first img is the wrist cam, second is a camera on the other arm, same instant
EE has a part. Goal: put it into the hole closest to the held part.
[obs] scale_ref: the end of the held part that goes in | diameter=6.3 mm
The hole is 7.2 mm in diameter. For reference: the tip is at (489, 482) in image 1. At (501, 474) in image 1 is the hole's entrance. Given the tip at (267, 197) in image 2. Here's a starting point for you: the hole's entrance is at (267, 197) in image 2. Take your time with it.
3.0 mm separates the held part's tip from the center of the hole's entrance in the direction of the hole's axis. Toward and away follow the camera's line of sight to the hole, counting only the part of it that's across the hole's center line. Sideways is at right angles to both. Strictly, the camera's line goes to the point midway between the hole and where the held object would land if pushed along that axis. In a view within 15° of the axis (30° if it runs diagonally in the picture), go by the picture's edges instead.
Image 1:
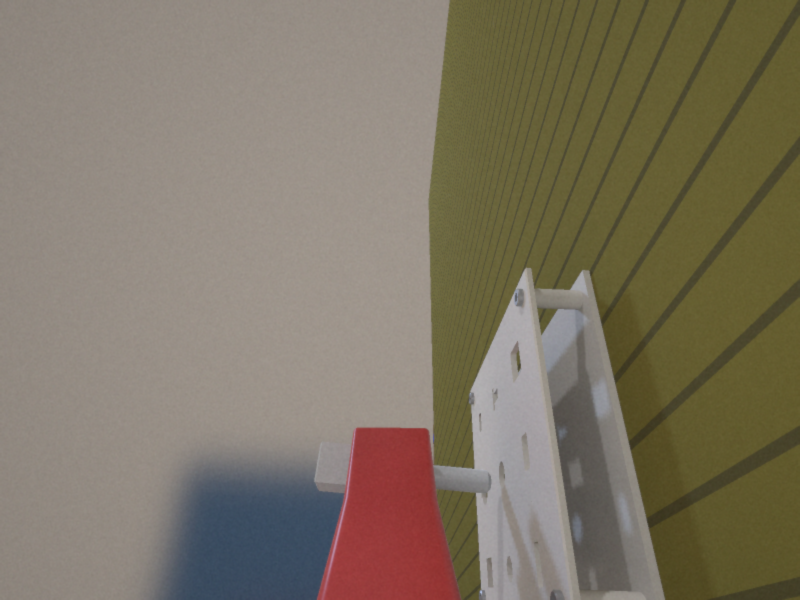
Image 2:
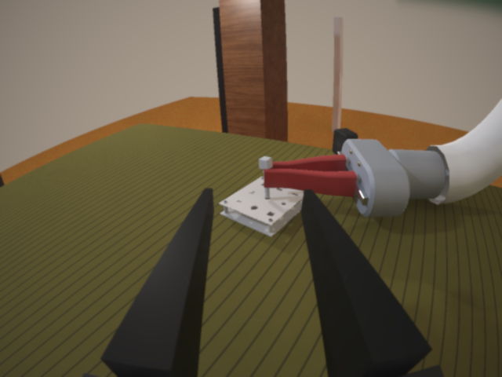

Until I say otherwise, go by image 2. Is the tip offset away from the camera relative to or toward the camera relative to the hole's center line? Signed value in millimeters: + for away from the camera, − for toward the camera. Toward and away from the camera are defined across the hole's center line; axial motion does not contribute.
-3.1
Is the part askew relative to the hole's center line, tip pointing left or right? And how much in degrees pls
Right, 1 deg
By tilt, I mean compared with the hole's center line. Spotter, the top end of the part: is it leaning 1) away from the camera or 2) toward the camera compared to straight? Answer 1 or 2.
1
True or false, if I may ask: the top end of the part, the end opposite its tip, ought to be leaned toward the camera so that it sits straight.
True
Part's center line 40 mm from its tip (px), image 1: (350, 469)
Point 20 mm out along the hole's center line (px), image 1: (431, 471)
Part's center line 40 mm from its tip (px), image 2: (265, 165)
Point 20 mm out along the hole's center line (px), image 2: (267, 183)
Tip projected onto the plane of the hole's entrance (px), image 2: (267, 199)
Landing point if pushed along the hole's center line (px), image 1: (500, 482)
